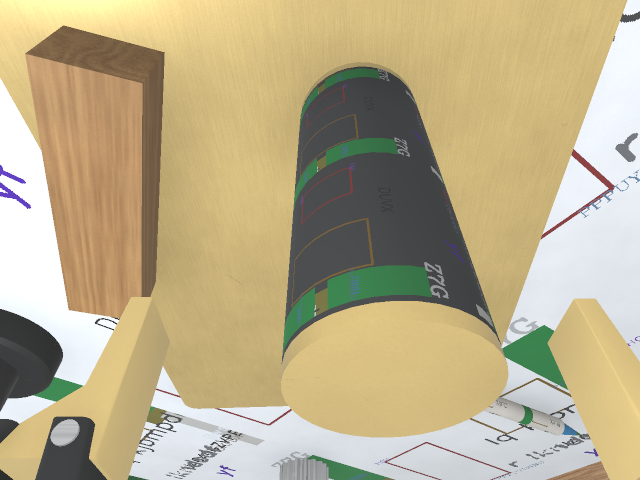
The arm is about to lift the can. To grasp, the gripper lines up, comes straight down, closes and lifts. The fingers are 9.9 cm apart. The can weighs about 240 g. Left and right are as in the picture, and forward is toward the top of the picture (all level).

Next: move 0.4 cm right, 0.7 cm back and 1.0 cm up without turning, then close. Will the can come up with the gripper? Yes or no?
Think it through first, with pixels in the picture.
Open fingertips: [173, 370] and [581, 371]
Their height above the table: 13.0 cm
Way in: clear.
The fingers overlap it by 0.4 cm from their tips.
Width at the pads: 5.2 cm
Once gripped, the pads press on it head-on.
Weight: about 240 g
Center of mass: [369, 211], 0.2 cm horizontally from the middle of where it's gripped
The pads can hold that.
Answer: Yes

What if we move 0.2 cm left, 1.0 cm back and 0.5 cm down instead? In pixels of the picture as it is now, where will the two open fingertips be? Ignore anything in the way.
[167, 328] and [531, 329]

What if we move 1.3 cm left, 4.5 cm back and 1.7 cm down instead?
[167, 359] and [453, 360]

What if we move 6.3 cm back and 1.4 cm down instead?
[213, 394] and [481, 394]

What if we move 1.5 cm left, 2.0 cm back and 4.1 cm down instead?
[163, 261] and [447, 262]
